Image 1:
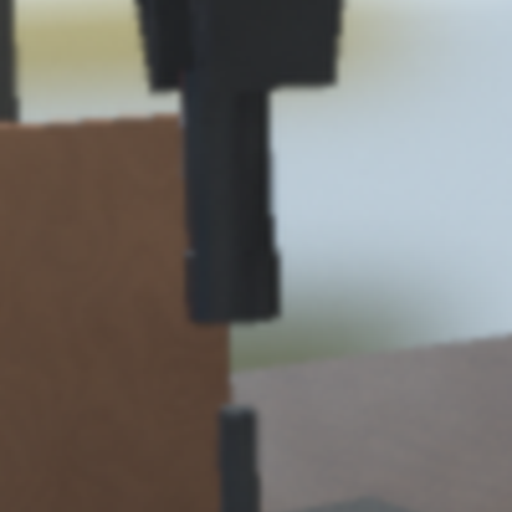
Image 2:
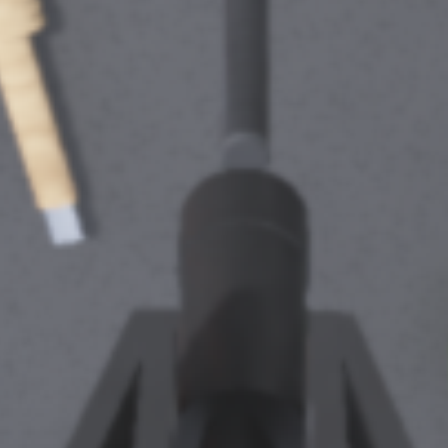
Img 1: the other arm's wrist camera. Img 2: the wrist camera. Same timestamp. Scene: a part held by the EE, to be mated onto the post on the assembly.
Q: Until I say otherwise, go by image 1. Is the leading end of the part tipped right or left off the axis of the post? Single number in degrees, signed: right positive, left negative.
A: 0
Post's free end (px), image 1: x=236, y=407
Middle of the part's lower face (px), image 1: x=234, y=318
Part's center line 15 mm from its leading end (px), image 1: x=229, y=195
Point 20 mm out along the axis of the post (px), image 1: x=230, y=246
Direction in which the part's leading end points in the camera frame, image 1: [0.04, 0.96, 0.27]
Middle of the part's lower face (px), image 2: x=244, y=220
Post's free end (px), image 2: x=245, y=157
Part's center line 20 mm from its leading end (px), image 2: x=242, y=357
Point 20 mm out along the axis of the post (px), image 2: x=243, y=278
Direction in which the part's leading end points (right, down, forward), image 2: [0.01, -0.55, 0.83]
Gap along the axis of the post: 11.2 mm
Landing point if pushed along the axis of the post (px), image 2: x=245, y=155
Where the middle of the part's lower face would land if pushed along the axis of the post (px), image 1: x=238, y=407
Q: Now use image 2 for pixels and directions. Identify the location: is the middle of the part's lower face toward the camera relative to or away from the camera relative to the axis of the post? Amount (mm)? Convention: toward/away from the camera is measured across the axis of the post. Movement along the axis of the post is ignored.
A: 0.2 mm toward
